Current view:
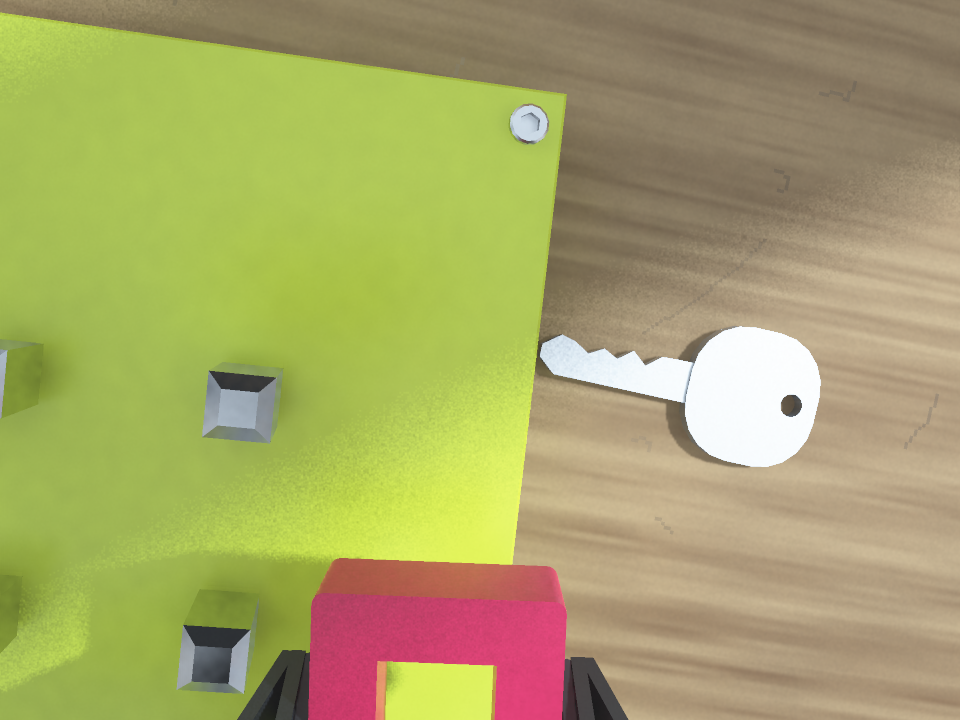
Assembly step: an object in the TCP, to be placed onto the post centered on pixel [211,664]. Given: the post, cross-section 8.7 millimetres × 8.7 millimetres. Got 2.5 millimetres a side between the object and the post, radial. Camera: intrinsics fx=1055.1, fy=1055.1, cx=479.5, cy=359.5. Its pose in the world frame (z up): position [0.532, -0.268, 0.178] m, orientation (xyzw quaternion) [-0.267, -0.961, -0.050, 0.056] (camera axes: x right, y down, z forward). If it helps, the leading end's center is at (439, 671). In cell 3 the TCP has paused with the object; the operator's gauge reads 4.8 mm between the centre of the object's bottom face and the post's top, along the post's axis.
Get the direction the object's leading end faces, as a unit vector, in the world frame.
[-0.13, 0.05, -0.99]

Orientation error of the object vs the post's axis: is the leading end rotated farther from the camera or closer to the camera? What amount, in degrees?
Closer, 2 degrees

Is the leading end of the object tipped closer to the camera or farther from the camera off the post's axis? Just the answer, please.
Closer

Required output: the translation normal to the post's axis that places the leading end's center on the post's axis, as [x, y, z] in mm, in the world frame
[24.9, -15.5, 0.0]

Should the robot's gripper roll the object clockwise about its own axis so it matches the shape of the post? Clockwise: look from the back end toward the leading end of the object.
Yes

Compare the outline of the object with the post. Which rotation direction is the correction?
Clockwise

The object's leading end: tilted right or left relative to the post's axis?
Right

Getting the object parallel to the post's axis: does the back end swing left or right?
Right
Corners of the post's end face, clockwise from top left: (195, 645), (232, 648), (228, 683), (191, 681)
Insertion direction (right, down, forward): [-0.13, -0.07, 0.99]
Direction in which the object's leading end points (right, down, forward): [0.00, -0.09, 1.00]
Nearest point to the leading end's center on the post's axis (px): (207, 678)
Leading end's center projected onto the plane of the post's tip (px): (436, 659)
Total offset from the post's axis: 29.4 mm
